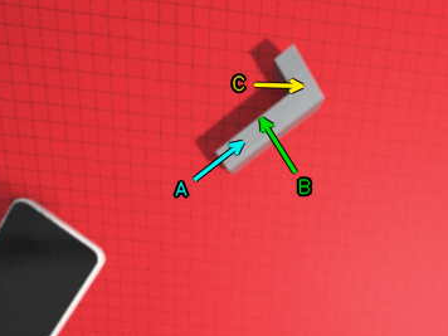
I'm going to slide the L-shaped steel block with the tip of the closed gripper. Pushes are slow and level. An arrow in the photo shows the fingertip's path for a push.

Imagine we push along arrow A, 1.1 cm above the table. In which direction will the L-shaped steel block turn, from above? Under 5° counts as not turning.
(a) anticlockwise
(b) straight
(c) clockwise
b
